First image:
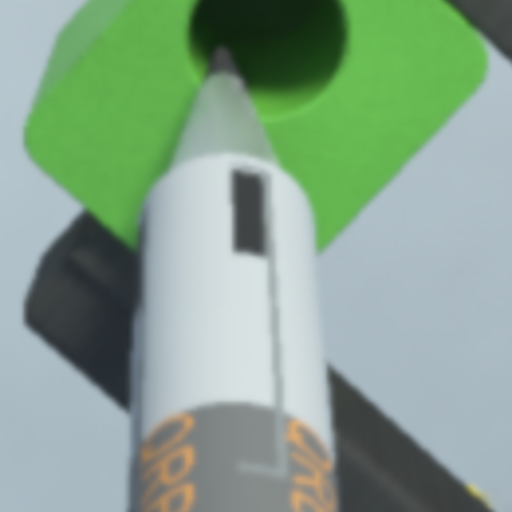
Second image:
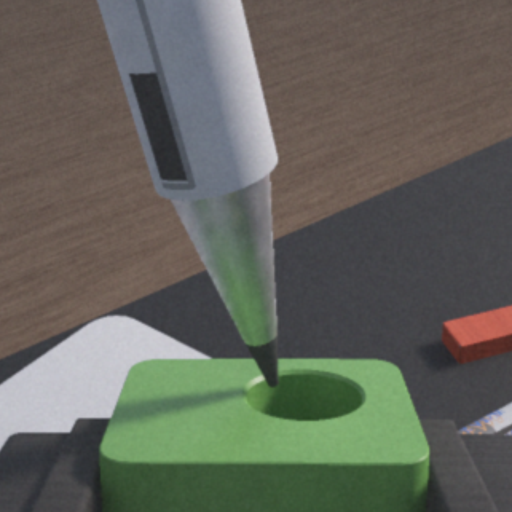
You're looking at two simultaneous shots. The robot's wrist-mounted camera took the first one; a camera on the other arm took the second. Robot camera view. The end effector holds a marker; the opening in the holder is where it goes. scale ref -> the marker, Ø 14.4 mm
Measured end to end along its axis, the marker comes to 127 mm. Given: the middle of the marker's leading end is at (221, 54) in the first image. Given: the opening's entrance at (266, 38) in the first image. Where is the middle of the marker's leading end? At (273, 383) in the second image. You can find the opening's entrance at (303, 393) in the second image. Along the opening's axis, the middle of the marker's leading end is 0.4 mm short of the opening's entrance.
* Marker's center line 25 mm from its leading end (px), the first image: (224, 196)
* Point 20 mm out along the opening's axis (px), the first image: (273, 79)
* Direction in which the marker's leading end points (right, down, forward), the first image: [0.01, -0.58, 0.81]
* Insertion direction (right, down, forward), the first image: [0.01, -0.31, 0.95]
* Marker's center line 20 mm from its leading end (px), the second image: (237, 250)
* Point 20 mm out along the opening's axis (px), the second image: (306, 241)
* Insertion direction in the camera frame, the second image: [0.00, 0.97, 0.26]
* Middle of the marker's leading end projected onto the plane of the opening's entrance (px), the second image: (273, 386)
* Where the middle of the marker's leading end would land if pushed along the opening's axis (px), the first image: (221, 54)
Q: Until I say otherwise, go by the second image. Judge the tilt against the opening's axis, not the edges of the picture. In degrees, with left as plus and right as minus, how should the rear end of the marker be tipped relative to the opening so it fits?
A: -12°
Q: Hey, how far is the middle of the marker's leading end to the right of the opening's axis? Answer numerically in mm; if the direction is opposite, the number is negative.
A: -3.9
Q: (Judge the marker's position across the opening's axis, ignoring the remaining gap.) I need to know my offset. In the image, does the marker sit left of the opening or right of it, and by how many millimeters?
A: Left of it, 3.9 mm
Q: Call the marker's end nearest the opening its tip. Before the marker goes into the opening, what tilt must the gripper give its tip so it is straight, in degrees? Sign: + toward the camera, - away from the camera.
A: +13°
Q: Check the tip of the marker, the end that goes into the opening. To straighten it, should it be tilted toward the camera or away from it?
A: Toward the camera
